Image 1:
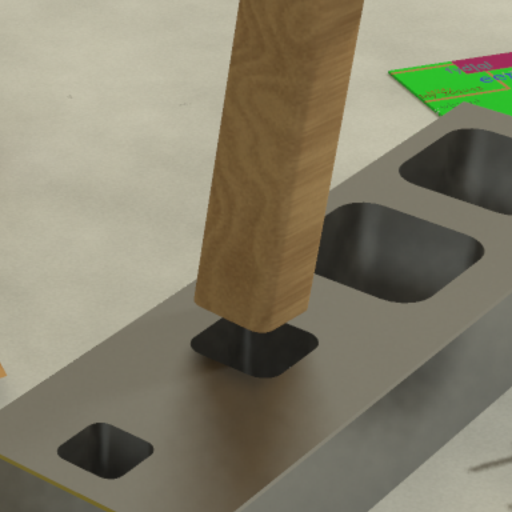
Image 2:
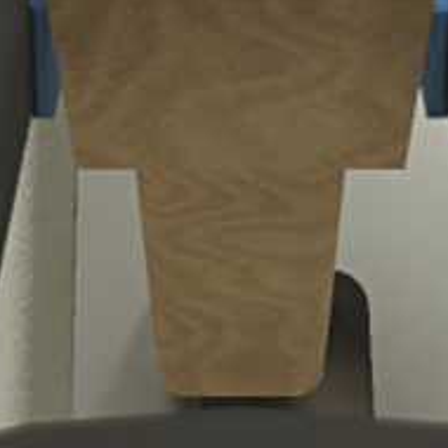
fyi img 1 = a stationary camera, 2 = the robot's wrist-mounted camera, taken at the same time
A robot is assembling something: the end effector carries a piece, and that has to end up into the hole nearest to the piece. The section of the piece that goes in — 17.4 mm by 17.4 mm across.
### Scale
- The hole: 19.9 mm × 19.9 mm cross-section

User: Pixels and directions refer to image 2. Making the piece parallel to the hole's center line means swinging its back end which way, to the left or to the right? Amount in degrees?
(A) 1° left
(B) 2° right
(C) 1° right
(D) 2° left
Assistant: D
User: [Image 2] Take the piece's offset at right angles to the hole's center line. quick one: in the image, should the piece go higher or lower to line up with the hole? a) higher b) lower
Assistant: b
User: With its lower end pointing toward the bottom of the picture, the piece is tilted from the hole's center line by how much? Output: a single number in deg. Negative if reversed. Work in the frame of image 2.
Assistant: 5
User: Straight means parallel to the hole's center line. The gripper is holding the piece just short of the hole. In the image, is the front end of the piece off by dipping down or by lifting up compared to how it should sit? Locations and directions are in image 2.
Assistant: down
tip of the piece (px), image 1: (250, 303)
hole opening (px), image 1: (254, 342)
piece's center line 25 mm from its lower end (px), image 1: (270, 186)
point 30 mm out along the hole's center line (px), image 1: (264, 204)
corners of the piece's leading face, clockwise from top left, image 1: (187, 300), (239, 272), (314, 306), (262, 336)
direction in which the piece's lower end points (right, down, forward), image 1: [-0.06, 0.88, 0.47]
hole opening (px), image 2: (279, 362)
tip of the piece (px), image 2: (240, 313)
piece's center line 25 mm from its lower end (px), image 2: (240, 228)
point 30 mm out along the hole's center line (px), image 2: (271, 291)
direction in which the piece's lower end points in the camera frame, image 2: [0.00, 0.56, 0.83]
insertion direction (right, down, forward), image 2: [0.04, 0.48, 0.87]
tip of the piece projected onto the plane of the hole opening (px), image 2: (242, 325)
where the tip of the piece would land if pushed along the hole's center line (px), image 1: (249, 327)
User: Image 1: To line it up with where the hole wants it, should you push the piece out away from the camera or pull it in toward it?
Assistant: Pull in
